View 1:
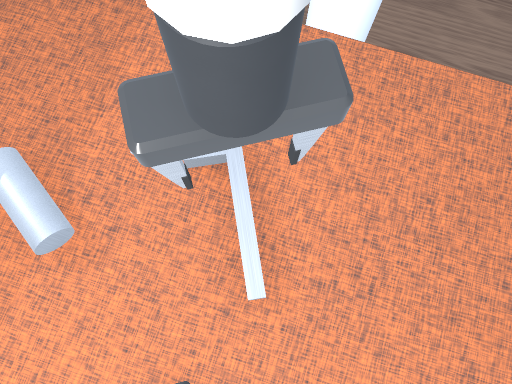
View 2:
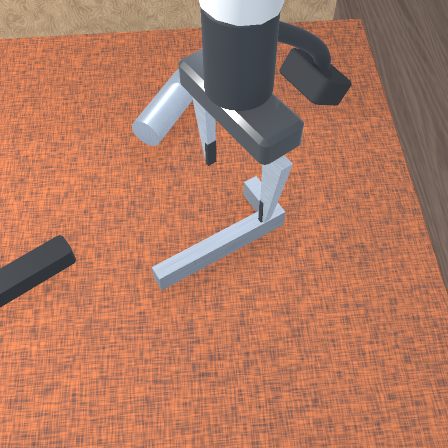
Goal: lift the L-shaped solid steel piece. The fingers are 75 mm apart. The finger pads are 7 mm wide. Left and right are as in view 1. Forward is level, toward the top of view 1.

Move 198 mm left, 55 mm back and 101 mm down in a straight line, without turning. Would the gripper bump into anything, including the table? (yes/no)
yes
